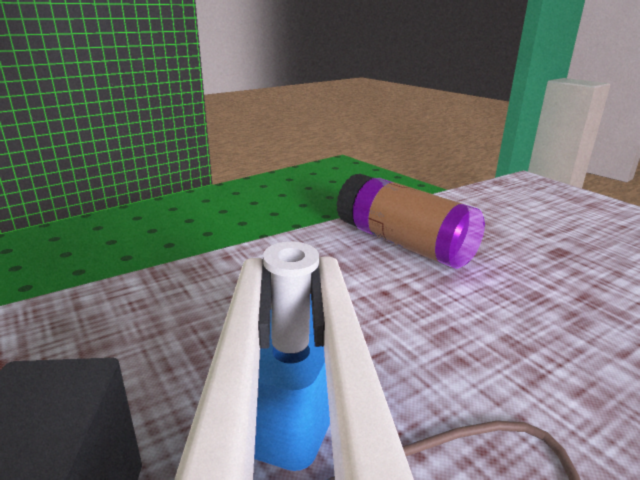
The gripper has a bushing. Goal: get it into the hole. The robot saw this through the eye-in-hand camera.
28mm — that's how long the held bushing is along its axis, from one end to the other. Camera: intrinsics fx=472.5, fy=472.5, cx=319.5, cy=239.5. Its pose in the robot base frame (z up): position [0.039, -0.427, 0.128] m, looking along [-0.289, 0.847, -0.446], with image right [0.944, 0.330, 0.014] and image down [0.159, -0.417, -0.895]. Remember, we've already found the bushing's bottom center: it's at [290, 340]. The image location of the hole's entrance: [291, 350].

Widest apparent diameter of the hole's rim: 38 px
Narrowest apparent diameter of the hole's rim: 25 px
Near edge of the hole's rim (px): [291, 363]
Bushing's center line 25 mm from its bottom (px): [291, 263]
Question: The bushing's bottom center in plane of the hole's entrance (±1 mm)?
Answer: No
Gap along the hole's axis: 6.8 mm
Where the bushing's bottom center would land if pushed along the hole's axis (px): [290, 359]
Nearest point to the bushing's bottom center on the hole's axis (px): [291, 331]
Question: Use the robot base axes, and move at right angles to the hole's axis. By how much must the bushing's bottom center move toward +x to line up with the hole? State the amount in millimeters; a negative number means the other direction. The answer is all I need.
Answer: -1.3
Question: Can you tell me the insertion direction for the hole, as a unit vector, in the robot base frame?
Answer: [0.00, 0.00, -1.00]
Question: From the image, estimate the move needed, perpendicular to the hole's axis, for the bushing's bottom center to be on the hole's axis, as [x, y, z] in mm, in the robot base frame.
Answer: [-1.3, 3.6, 0.0]
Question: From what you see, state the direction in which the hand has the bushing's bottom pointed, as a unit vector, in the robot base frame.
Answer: [-0.03, 0.03, -1.00]
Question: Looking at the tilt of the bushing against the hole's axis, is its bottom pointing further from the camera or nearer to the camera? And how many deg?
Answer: Further, 2°
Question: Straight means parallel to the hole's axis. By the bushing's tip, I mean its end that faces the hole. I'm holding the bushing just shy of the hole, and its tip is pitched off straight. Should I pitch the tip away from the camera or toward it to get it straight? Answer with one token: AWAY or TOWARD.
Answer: TOWARD
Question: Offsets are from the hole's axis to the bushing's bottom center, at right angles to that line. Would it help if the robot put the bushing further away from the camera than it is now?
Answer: Yes
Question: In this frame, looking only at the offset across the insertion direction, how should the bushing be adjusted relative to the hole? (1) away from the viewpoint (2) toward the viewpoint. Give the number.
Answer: 1
